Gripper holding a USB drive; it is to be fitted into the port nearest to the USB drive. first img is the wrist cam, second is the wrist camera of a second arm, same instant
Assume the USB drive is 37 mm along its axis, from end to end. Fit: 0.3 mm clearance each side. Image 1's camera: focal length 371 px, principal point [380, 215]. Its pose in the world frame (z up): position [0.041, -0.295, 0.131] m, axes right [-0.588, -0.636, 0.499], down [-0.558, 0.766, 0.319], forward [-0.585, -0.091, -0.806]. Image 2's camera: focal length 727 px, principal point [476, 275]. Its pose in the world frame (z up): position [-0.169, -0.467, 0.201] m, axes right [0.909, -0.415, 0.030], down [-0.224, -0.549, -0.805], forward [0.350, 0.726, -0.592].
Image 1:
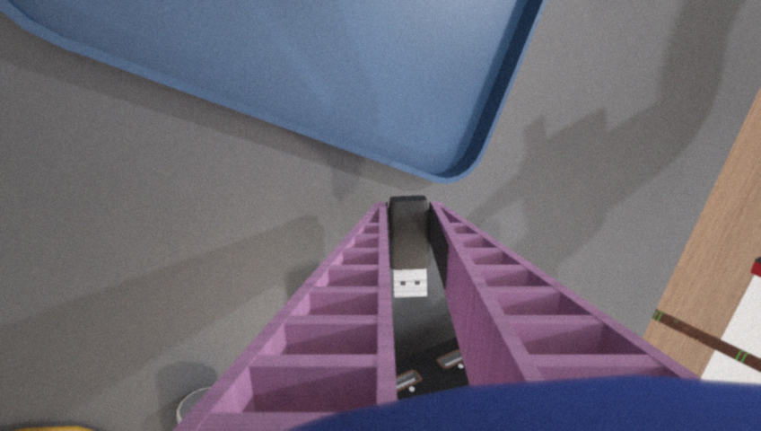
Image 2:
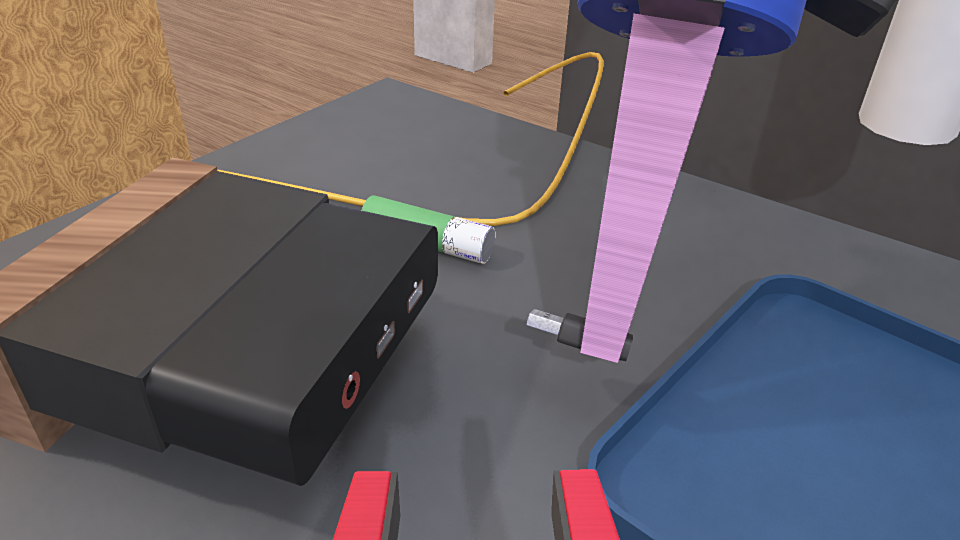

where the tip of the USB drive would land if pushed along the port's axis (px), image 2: [416, 289]
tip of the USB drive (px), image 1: [409, 294]
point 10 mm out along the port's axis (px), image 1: [405, 361]
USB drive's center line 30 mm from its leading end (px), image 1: [408, 217]
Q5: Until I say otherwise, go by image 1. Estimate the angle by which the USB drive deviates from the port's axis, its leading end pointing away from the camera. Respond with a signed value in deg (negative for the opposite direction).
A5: -4
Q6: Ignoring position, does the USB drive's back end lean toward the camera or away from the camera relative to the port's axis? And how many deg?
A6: away, 4°
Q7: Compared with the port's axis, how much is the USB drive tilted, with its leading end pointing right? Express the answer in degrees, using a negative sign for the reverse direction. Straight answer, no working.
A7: 4
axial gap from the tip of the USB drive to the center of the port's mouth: 44 mm
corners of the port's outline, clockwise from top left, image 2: [421, 281], [421, 292], [408, 311], [408, 300]
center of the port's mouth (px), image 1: [404, 380]
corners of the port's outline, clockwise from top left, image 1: [388, 382], [413, 371], [420, 379], [395, 390]
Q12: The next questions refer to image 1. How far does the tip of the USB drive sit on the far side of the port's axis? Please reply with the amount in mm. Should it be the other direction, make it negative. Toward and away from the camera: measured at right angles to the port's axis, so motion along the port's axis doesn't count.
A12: -3
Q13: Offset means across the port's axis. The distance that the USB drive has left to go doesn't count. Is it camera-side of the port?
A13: Yes.
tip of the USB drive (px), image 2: [530, 316]
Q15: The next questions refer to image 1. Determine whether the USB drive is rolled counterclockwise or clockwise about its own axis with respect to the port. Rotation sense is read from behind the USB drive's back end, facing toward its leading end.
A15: clockwise
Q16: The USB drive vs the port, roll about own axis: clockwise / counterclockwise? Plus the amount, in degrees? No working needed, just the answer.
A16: clockwise, 30°
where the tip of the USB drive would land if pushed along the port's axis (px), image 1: [405, 385]
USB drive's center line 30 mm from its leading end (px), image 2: [610, 342]
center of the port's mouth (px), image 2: [415, 296]
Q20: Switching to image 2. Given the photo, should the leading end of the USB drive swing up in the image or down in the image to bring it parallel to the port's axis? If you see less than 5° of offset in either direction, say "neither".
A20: neither
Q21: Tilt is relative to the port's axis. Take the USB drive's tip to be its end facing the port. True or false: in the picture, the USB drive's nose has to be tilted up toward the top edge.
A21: False
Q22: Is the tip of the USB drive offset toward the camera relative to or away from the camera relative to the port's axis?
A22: toward
